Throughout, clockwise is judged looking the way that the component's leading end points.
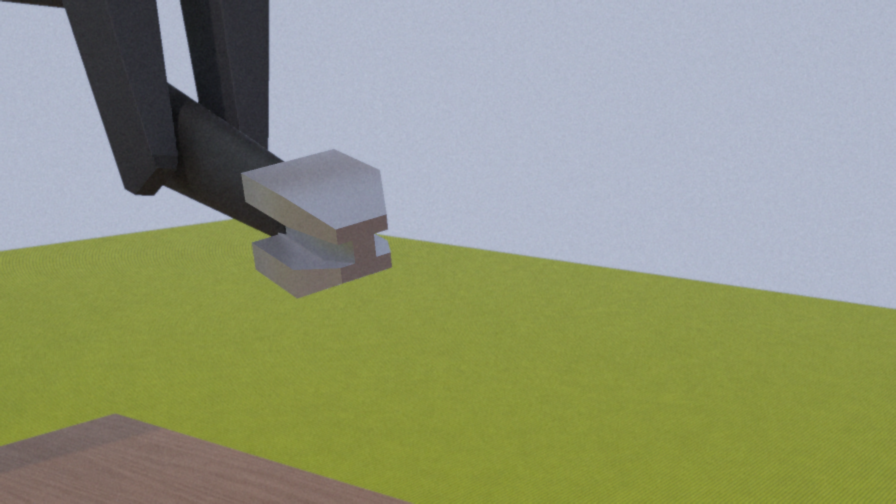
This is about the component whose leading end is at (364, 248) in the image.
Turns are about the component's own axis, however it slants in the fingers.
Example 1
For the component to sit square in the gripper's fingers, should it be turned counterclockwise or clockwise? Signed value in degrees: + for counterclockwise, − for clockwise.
17

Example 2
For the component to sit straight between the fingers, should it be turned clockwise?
no
